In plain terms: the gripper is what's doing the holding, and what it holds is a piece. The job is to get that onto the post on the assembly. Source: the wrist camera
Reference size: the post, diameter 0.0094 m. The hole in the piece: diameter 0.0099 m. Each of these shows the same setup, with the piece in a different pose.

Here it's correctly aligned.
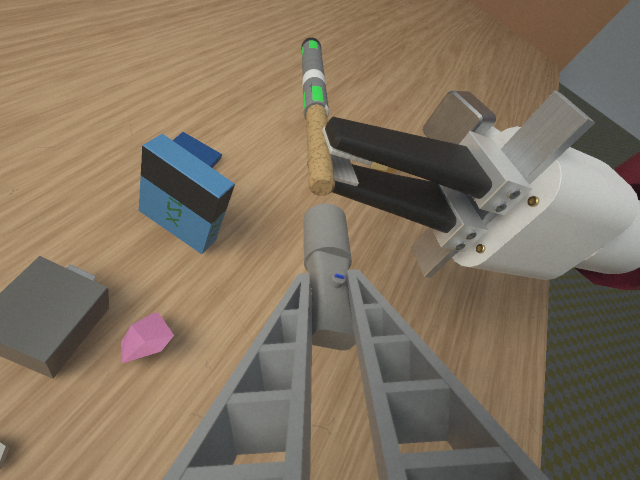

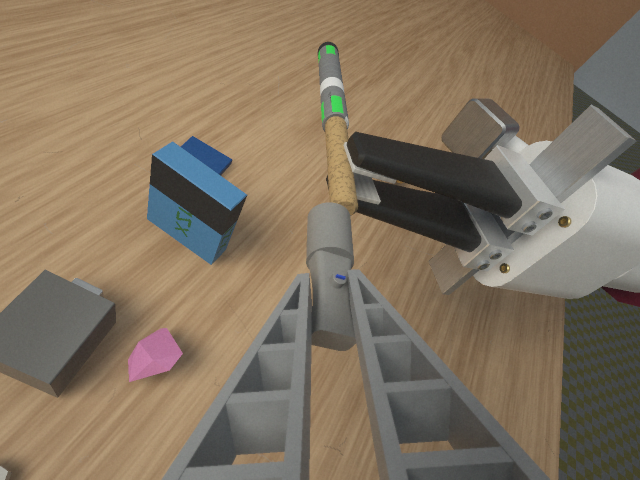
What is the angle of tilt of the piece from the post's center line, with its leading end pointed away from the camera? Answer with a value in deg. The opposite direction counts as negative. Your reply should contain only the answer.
-1
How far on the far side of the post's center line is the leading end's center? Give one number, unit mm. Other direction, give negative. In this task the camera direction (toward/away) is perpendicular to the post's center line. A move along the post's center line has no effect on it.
-1
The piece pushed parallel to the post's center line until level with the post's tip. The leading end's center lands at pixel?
(328,208)
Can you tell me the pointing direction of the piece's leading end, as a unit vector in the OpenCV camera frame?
[0.00, -0.74, 0.68]

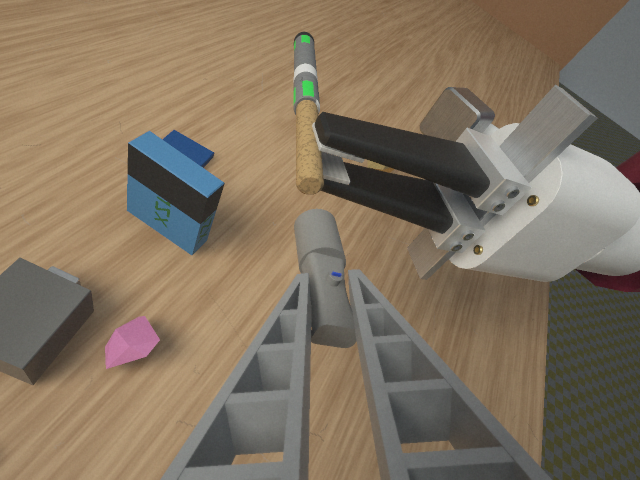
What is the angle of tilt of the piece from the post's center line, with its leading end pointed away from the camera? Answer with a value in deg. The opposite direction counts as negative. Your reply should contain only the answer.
5
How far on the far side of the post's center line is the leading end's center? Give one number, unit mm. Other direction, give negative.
7
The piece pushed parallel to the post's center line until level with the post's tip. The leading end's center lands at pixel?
(313,201)
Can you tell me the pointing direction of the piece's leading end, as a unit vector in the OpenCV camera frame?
[-0.13, -0.65, 0.75]

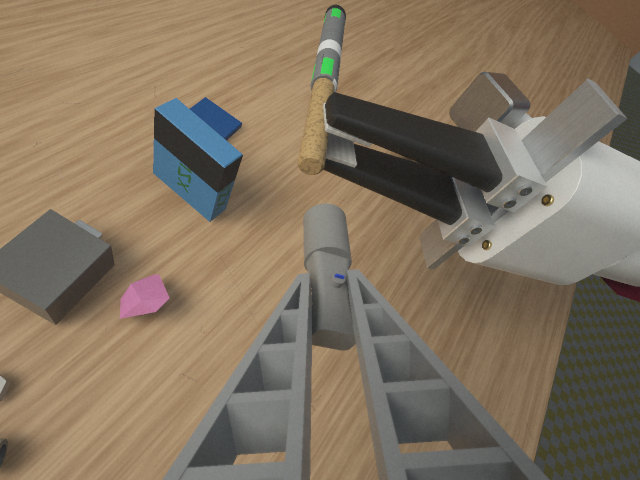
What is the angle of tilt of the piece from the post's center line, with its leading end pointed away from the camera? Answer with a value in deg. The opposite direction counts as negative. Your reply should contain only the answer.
5
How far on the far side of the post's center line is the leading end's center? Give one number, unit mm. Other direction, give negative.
6
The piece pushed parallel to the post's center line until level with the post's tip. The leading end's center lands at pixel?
(328,182)
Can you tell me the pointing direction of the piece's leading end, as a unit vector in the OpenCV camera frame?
[-0.04, -0.72, 0.69]

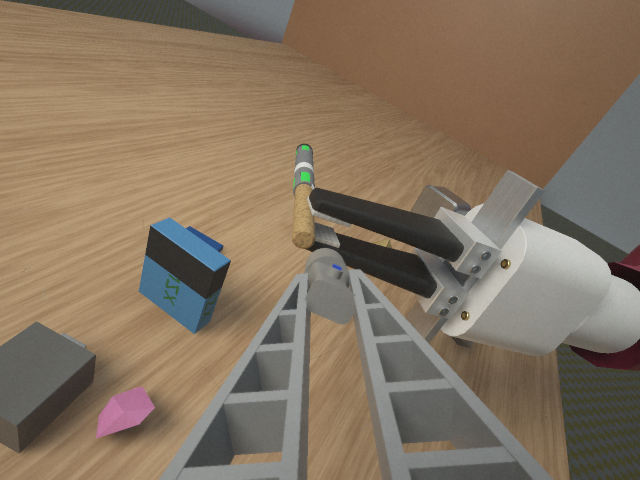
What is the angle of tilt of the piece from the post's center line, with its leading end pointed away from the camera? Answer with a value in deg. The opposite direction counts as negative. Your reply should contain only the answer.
21
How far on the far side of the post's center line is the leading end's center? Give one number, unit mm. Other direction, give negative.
0
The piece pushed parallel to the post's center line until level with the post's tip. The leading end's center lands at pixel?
(322,239)
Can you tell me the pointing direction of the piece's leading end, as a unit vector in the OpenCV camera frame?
[-0.02, -0.11, 0.99]

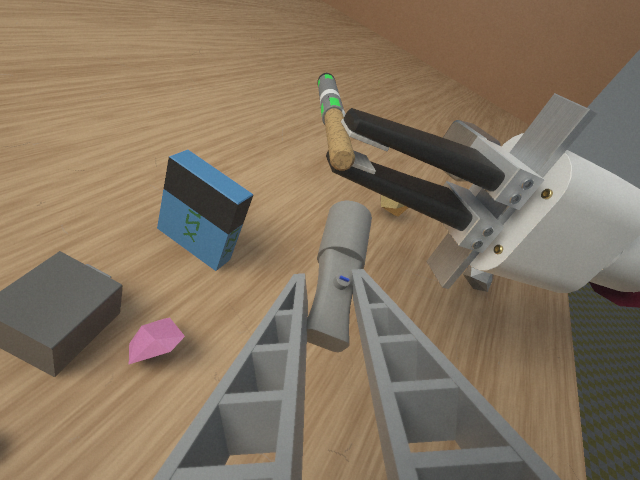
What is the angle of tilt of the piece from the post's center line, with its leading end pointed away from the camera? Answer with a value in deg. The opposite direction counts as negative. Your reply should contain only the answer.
-13
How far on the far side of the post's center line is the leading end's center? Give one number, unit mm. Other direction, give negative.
7
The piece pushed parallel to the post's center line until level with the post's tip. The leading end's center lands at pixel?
(343,178)
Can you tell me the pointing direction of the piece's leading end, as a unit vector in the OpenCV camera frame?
[0.20, -0.75, 0.63]

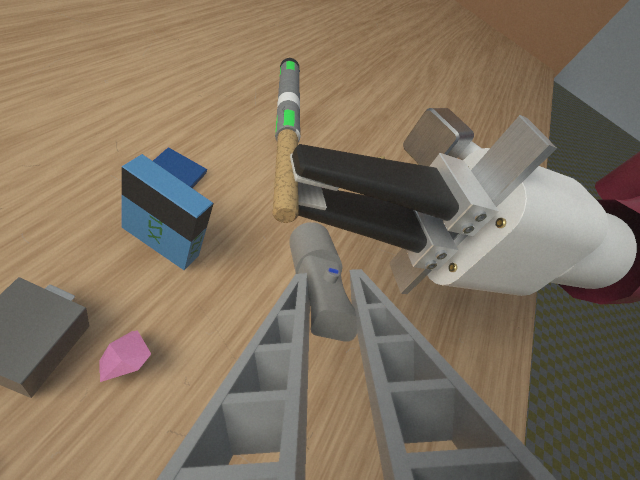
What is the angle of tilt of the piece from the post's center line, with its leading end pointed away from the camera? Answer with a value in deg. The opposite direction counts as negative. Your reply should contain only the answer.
18
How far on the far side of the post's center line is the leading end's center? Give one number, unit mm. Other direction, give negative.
-1
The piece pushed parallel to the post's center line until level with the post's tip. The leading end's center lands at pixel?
(308,213)
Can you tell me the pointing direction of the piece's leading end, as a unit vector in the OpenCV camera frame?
[-0.17, -0.47, 0.87]
